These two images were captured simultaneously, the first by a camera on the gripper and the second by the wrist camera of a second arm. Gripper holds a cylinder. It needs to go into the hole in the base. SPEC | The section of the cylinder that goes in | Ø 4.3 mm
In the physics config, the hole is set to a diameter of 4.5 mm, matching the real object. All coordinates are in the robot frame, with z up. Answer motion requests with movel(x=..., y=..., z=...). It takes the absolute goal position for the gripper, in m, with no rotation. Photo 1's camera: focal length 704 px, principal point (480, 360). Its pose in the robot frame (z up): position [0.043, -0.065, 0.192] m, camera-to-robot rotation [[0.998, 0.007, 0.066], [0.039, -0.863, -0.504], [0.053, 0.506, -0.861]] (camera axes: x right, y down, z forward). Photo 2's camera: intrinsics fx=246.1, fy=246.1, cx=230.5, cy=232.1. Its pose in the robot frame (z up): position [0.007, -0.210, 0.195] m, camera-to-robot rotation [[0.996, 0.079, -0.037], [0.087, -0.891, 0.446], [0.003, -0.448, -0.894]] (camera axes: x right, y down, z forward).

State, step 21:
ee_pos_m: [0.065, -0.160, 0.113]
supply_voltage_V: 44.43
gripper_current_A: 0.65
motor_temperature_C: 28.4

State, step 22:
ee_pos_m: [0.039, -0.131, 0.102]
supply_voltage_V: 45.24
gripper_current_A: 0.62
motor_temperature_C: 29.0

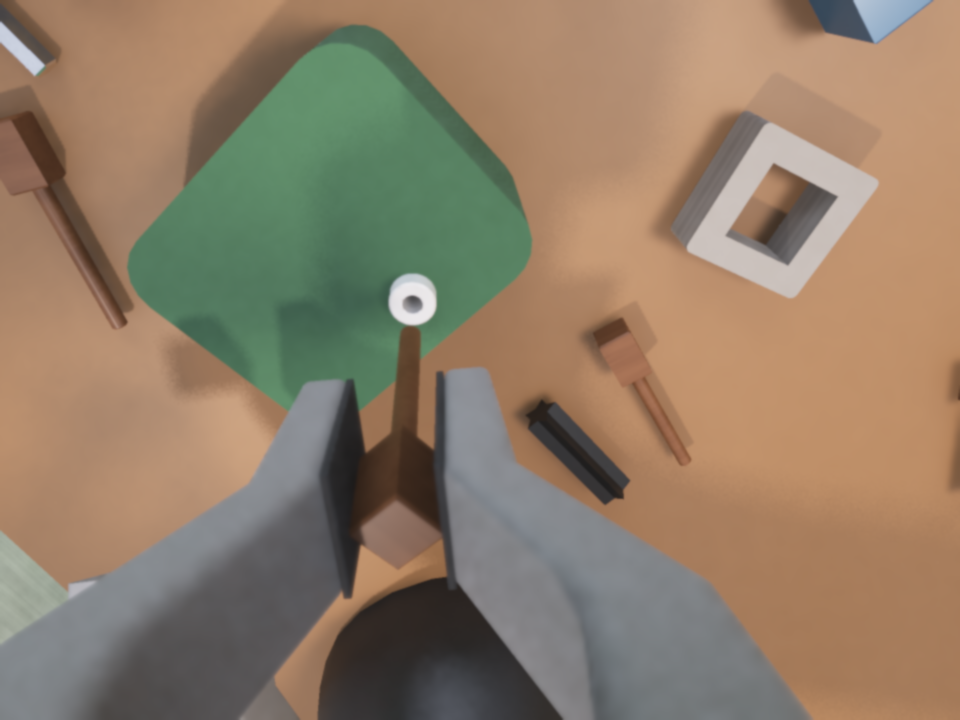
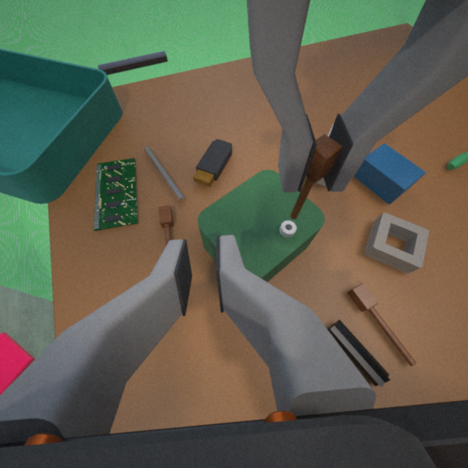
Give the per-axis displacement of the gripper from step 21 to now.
[-0.026, 0.029, -0.011]
